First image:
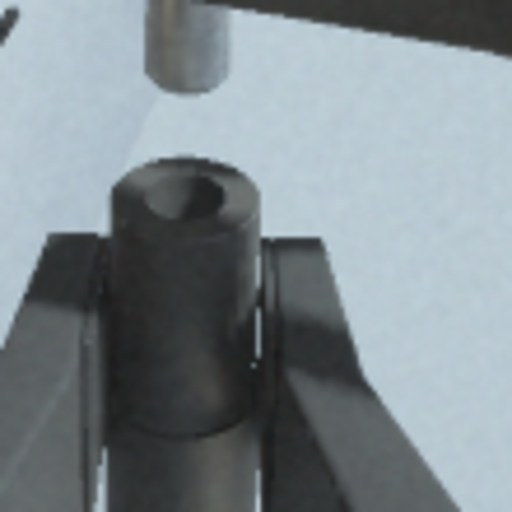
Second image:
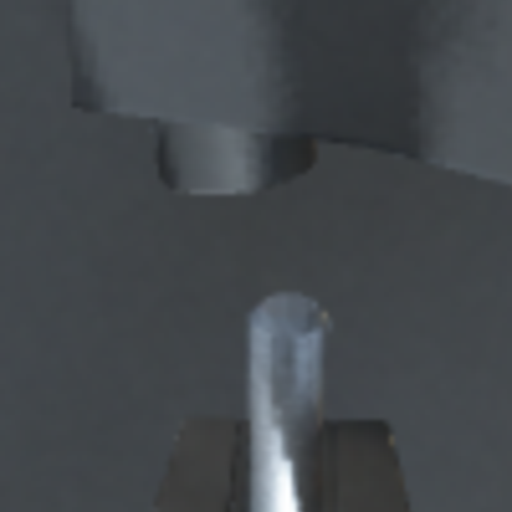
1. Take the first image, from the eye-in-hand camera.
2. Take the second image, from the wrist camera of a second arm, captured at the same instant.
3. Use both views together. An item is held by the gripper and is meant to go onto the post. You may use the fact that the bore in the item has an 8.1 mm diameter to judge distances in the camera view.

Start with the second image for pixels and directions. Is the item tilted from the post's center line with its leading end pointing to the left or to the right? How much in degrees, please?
Right, 8°
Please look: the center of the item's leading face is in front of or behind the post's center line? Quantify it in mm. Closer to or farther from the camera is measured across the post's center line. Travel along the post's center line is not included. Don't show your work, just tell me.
Behind, 1.4 mm
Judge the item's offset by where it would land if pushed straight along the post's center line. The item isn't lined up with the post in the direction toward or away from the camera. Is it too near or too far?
Too far
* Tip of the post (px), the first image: (187, 84)
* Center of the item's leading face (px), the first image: (185, 196)
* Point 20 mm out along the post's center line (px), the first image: (183, 277)
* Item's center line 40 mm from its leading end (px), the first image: (180, 500)
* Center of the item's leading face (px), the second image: (239, 167)
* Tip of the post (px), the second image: (289, 306)
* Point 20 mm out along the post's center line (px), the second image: (292, 110)
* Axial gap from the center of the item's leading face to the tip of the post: 13.8 mm
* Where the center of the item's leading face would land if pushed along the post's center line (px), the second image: (238, 299)
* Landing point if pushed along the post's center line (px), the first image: (187, 65)
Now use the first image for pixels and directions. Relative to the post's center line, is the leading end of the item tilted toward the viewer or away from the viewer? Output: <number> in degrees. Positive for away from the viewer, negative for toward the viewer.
-8
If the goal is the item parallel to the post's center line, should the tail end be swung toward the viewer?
Yes
